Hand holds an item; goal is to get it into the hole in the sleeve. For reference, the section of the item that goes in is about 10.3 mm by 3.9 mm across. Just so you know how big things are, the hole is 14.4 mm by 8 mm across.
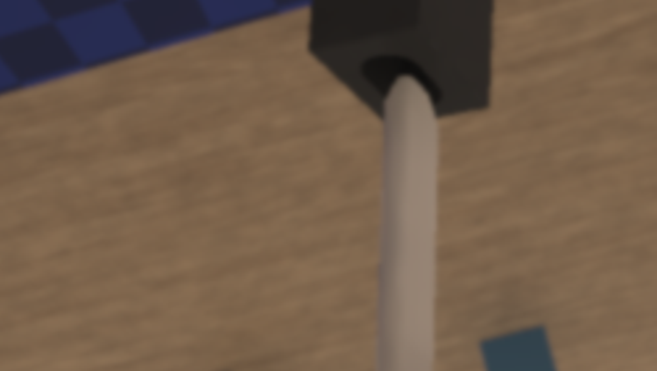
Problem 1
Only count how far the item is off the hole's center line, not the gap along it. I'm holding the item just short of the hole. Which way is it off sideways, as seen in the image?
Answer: Right.
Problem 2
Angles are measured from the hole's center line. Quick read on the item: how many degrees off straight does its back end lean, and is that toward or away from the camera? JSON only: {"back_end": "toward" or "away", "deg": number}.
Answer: {"back_end": "toward", "deg": 4}
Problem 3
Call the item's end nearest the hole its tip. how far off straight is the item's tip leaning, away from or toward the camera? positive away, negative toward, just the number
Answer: +4°
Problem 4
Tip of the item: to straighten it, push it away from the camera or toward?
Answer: Toward
